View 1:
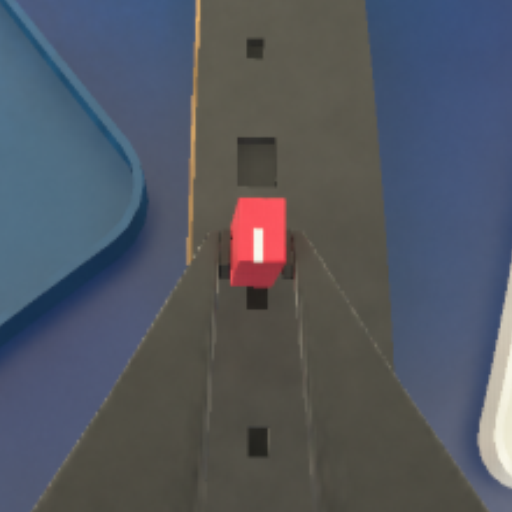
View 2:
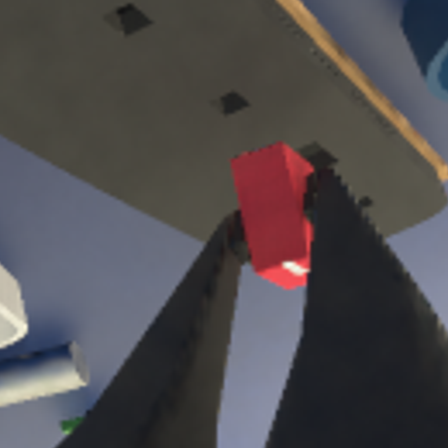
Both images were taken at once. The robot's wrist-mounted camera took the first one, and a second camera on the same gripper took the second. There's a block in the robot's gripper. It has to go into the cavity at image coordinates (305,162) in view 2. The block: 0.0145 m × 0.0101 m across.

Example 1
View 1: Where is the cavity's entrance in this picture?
(256, 161)

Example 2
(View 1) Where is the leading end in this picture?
(250, 258)

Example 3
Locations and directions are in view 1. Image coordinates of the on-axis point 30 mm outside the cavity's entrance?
(261, 107)

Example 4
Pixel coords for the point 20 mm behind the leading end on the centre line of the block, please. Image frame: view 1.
(261, 232)

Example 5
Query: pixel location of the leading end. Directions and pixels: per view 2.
(271, 161)

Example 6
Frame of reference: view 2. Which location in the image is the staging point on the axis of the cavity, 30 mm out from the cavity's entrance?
(351, 289)

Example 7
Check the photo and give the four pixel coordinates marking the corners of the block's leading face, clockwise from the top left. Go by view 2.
(229, 158), (281, 140), (311, 163), (262, 180)

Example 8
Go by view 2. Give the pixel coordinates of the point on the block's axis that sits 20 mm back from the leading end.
(295, 263)

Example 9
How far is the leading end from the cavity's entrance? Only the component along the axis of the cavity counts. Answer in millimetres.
11 mm

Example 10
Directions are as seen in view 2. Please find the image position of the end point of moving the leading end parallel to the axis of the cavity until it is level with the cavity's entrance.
(254, 110)

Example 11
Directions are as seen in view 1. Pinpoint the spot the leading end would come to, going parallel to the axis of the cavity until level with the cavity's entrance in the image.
(249, 271)

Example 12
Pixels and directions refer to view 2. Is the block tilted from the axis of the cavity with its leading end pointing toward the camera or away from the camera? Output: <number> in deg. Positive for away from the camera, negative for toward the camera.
-1

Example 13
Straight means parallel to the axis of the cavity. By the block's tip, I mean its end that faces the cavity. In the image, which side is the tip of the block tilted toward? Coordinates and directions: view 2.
Right

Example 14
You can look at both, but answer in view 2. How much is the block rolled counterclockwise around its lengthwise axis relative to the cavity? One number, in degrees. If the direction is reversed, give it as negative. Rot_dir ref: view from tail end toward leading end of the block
0

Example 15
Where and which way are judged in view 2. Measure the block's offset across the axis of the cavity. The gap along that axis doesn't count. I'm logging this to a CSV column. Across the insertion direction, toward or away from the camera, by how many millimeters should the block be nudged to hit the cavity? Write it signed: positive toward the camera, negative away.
-31

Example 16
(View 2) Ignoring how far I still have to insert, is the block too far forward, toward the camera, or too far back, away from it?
It's too far forward.

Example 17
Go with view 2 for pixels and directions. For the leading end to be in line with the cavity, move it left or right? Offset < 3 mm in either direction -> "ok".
Right

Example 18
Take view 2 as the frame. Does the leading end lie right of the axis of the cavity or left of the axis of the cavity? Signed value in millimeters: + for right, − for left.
-6

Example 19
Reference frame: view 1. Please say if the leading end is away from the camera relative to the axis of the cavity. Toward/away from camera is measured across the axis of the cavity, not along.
No

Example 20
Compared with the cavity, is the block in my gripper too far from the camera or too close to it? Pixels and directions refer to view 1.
It's too close to the camera.
